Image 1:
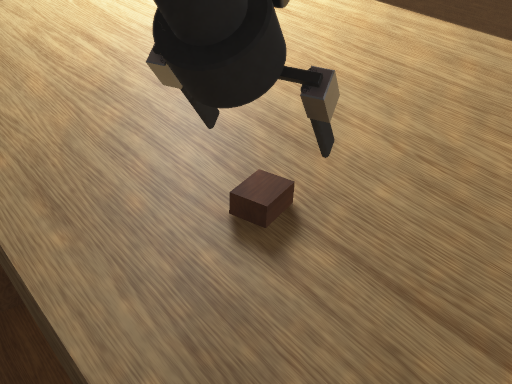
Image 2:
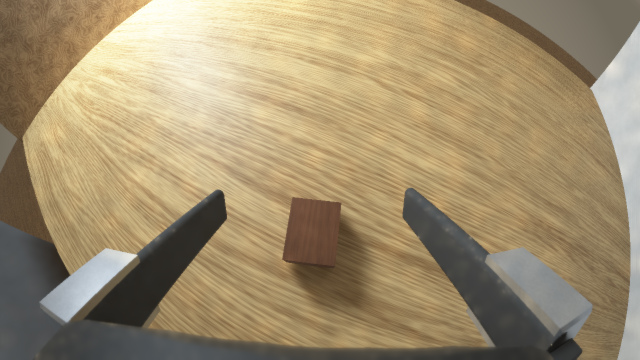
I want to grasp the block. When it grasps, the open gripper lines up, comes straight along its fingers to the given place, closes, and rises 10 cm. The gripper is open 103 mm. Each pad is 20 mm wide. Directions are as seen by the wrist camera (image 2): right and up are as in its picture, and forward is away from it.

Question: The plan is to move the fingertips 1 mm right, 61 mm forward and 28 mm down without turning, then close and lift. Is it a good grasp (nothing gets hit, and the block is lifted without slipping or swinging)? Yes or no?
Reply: Yes

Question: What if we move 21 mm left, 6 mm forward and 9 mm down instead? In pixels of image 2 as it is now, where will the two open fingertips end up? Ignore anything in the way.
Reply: (200, 217) and (366, 218)

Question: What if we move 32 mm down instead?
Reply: (228, 257) and (400, 257)

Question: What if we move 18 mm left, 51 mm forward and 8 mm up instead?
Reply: (229, 188) and (359, 187)

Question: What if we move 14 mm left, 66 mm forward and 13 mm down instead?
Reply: (239, 212) and (360, 211)

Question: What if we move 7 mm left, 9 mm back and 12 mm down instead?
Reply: (208, 228) and (395, 228)

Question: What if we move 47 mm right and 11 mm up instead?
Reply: (305, 187) and (469, 185)

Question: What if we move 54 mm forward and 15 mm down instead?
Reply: (251, 216) and (380, 215)

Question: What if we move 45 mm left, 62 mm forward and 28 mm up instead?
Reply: (205, 165) and (323, 163)
